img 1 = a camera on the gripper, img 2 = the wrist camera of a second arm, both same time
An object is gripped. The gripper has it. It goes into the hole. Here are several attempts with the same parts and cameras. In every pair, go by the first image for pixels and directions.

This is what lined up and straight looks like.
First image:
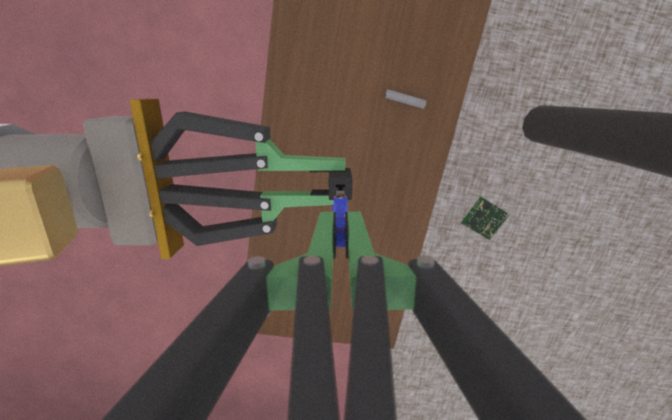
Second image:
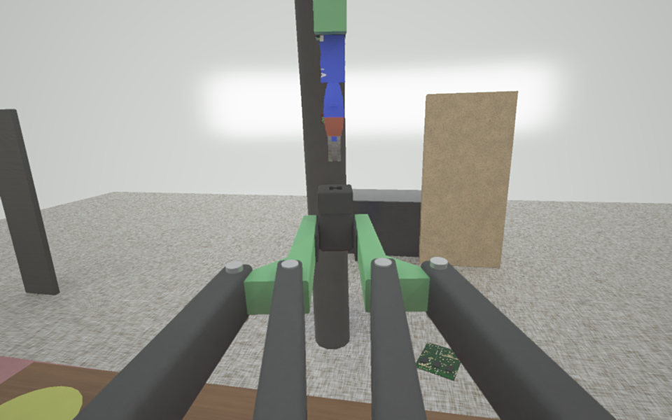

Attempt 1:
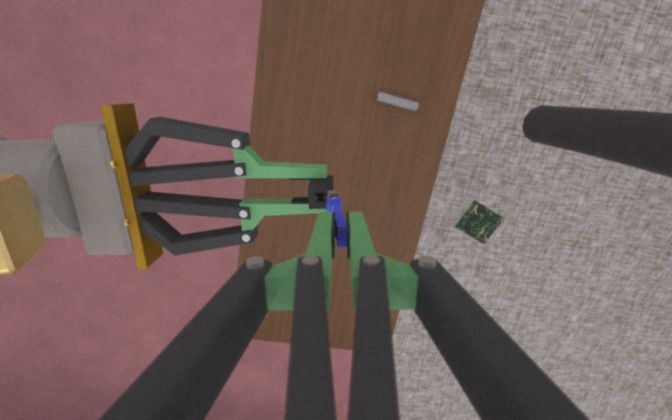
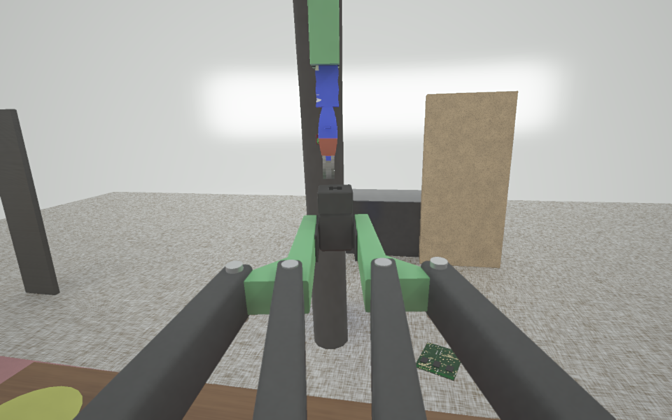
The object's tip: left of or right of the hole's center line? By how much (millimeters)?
5.5 mm right

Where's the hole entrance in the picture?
(320, 197)

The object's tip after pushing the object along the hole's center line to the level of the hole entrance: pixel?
(331, 193)
